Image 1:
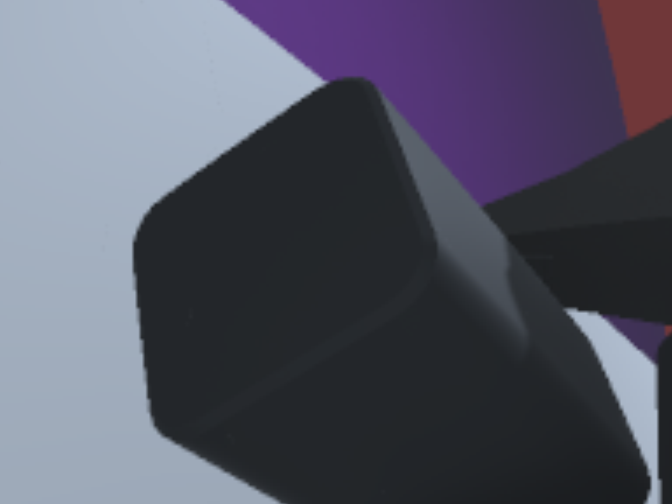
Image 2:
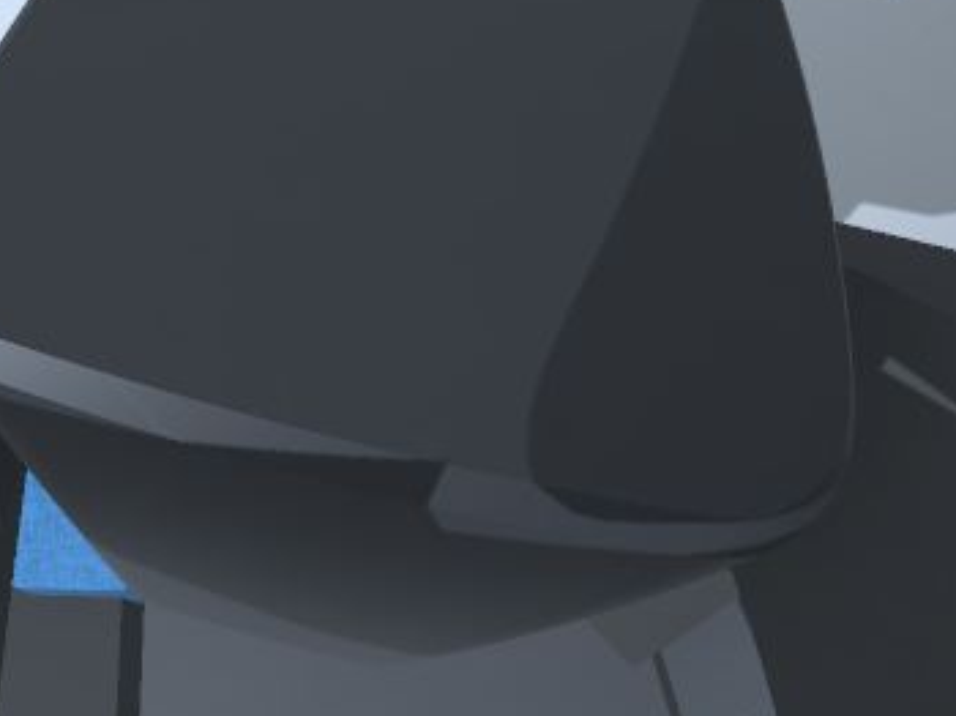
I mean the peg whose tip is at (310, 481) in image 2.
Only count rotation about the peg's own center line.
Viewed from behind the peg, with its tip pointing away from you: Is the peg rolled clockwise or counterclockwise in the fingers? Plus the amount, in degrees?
Clockwise, 19°
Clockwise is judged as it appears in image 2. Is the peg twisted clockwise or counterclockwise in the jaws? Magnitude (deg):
Clockwise, 19°
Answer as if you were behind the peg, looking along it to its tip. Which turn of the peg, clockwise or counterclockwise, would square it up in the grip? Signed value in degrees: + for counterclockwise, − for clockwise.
19
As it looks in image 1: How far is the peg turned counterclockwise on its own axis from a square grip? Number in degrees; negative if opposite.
19
